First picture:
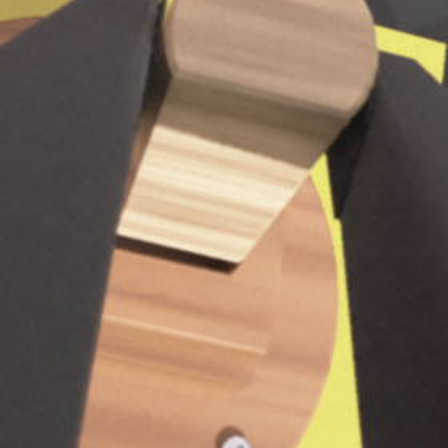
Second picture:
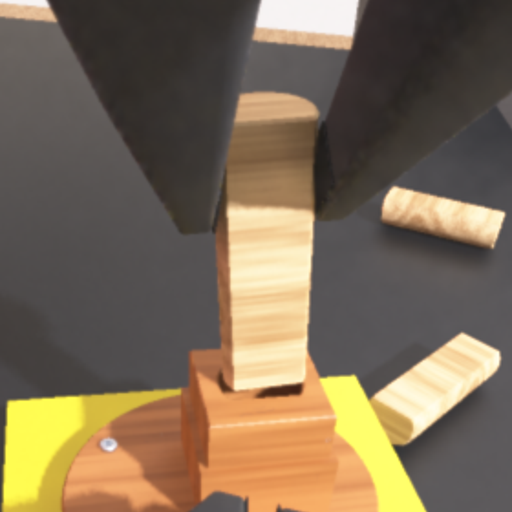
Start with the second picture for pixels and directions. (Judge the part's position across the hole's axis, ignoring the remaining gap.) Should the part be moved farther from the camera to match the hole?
No
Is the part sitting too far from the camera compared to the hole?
Yes
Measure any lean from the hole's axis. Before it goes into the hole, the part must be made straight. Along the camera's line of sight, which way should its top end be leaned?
Away from the camera
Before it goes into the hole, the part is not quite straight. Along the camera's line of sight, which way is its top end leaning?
Toward the camera
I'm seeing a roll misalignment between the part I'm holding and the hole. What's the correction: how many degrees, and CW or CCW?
1.5° CCW
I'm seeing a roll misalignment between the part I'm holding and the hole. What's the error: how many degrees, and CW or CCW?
1.5° CW
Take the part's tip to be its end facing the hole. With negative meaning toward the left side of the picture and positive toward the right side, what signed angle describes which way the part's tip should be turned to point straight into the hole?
-4.6°
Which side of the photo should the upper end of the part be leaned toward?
The right.
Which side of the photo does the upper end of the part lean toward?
The left.
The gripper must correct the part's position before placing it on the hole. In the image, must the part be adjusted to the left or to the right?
To the left
